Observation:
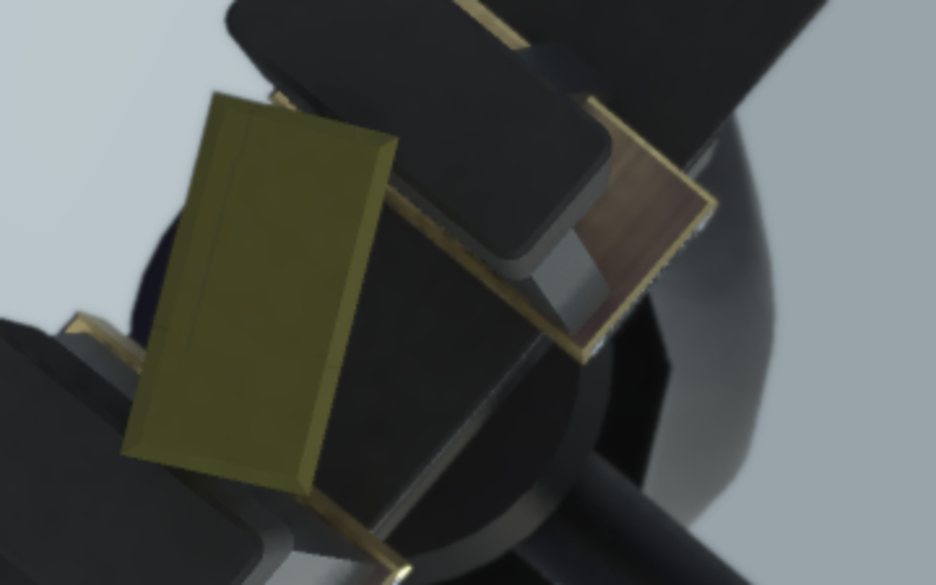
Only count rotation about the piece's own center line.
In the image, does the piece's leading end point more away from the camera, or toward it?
Toward
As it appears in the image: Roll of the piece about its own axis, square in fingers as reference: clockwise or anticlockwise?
Anticlockwise
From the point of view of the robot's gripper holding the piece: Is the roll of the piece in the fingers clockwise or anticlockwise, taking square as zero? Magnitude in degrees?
Clockwise, 26°
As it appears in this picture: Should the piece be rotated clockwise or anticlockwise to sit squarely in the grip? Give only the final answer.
Clockwise
